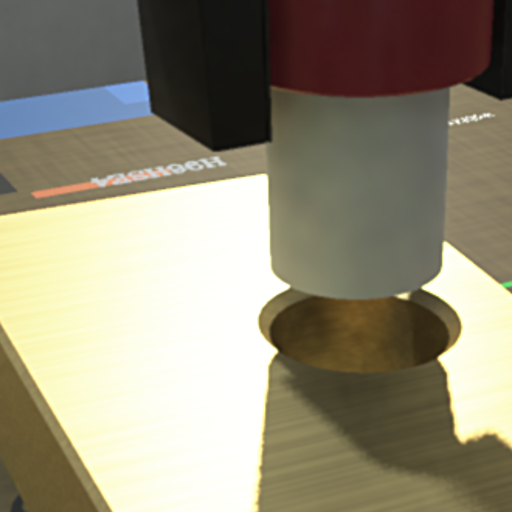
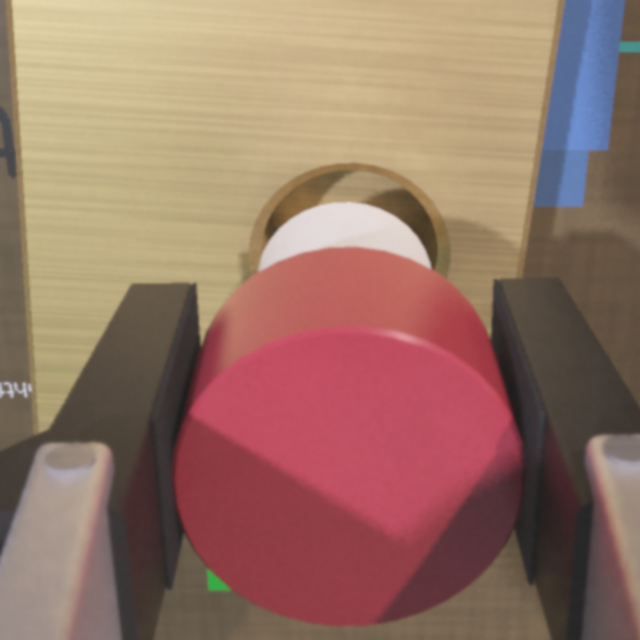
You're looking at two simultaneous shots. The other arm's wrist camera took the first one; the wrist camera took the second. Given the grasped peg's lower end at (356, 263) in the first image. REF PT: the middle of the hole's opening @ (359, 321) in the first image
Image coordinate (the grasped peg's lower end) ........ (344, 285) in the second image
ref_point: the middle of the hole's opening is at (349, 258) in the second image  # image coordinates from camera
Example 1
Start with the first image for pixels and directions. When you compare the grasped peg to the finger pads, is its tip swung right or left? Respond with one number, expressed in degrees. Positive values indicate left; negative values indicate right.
0
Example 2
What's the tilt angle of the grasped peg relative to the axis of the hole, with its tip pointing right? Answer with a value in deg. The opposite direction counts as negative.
2
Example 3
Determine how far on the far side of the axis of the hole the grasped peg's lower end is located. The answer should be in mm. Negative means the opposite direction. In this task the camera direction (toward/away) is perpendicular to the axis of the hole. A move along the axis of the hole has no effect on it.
-0.4
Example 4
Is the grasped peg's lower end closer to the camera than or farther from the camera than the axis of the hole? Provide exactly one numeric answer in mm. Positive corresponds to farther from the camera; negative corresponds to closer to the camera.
-0.4
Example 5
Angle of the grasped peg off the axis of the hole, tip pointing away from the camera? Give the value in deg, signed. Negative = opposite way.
-2
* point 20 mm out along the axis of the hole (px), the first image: (364, 207)
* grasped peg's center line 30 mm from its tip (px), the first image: (356, 74)
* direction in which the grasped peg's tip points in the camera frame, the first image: [0.00, 0.86, 0.51]
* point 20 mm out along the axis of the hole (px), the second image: (351, 314)
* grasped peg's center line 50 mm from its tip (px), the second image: (348, 459)
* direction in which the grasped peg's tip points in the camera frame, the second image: [-0.01, -0.38, 0.92]
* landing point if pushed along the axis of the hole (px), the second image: (343, 257)
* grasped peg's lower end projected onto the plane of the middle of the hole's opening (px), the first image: (354, 322)
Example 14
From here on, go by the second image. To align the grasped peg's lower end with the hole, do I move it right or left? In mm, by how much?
right, 1.0 mm
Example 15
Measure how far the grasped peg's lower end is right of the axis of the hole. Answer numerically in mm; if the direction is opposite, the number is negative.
-1.0
